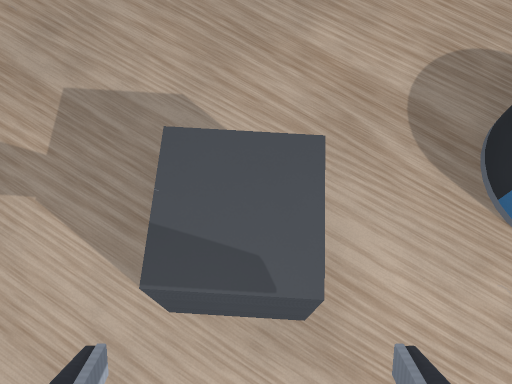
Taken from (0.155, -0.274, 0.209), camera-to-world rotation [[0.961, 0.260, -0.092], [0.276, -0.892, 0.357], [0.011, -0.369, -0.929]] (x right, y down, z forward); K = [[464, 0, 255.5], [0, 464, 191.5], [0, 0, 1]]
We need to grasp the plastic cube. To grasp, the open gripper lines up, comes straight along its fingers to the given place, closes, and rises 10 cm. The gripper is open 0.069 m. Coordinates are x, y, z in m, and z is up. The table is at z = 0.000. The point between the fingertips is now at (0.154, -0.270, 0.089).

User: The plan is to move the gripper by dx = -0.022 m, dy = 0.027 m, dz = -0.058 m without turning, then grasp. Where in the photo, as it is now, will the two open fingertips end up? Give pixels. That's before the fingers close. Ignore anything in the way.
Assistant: (124, 274) and (304, 274)

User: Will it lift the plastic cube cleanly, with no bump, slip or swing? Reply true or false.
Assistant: false

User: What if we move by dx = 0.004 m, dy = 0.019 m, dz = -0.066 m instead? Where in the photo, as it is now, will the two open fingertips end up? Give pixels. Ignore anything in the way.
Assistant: (186, 317) and (363, 317)
